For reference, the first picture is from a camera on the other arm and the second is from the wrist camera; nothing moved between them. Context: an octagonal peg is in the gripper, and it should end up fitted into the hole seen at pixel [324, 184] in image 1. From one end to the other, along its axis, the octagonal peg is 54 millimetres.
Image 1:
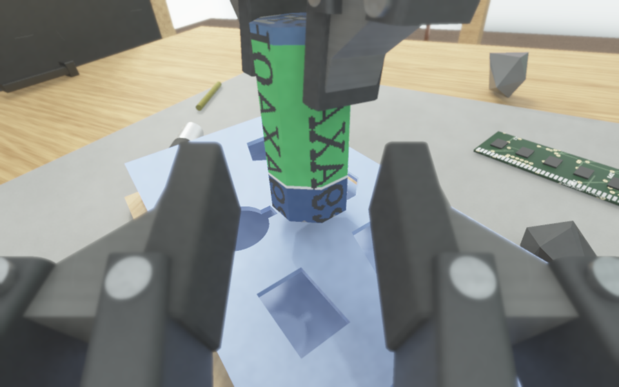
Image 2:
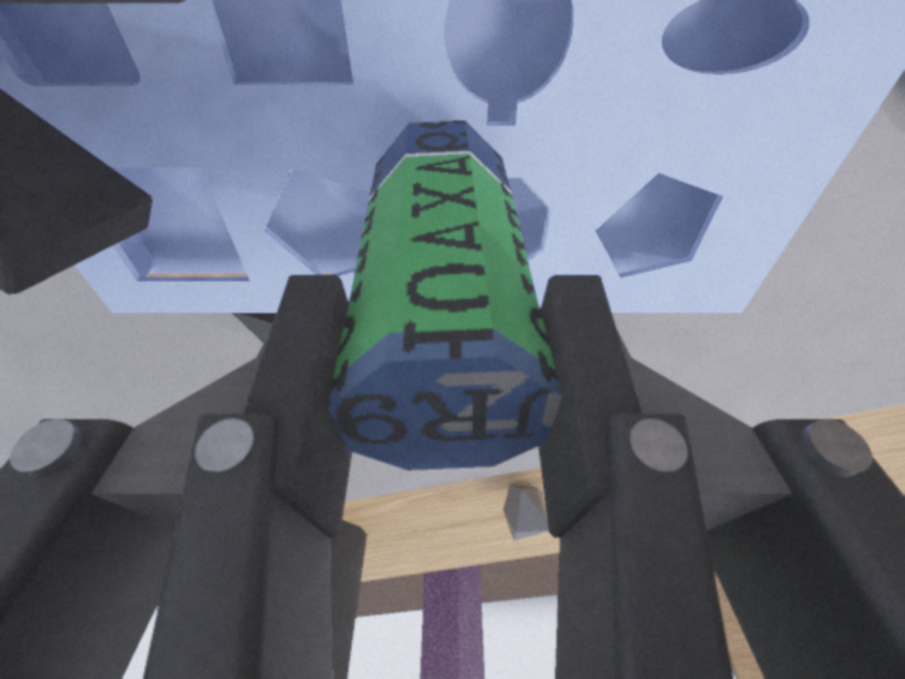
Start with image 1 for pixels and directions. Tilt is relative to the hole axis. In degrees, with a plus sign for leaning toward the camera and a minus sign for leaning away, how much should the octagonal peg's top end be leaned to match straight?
+3°

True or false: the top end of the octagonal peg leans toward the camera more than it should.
False

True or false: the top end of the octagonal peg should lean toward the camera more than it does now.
True

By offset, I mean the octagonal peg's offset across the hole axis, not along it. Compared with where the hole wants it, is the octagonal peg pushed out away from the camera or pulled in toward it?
Pulled in

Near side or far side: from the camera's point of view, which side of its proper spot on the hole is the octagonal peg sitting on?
Near side

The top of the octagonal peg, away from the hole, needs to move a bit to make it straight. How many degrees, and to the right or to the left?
2° to the left

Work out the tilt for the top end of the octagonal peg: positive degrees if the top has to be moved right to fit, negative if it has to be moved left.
-2°

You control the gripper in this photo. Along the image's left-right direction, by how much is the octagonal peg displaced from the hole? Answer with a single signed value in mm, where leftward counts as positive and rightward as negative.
+5.4 mm

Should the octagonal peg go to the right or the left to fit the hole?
It should go to the right.
